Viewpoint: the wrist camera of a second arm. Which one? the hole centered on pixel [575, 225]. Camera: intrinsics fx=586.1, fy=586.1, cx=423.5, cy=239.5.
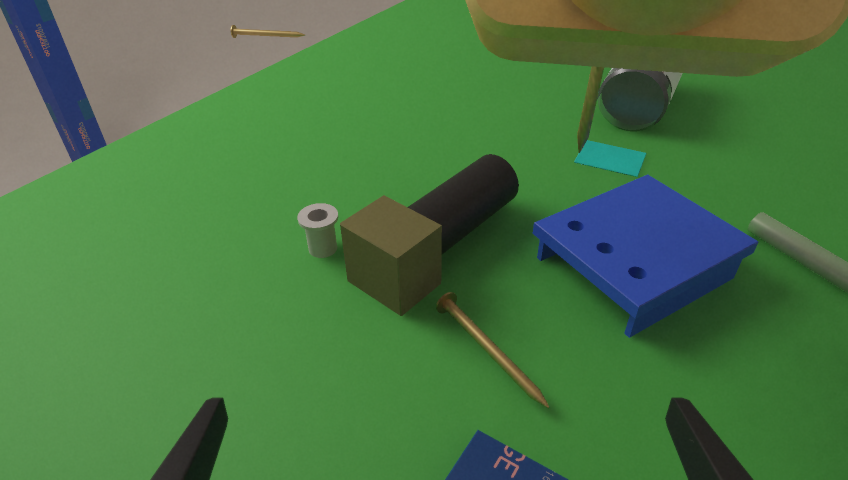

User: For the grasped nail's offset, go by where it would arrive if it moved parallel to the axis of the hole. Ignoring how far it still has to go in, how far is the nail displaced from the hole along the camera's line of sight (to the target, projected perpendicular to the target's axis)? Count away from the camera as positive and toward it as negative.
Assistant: +5 mm

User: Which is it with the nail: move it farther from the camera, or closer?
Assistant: Move it closer to the camera, 5 mm.

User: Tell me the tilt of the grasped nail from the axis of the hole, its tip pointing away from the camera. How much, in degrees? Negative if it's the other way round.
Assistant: -8

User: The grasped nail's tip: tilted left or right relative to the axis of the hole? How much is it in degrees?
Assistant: 2° left

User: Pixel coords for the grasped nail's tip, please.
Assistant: (579, 152)

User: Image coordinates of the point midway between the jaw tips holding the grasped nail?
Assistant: (605, 27)

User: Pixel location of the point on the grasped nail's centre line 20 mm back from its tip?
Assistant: (588, 109)

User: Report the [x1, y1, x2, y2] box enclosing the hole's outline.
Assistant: [567, 220, 583, 230]

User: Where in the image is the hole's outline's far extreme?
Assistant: (576, 220)

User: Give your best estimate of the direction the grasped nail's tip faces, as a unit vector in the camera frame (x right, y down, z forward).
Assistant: [-0.05, 0.84, 0.55]

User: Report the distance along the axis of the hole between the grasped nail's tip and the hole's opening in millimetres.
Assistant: 37 mm

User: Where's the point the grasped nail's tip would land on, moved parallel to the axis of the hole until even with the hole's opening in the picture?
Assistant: (567, 217)

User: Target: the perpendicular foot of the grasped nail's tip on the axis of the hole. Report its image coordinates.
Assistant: (588, 159)
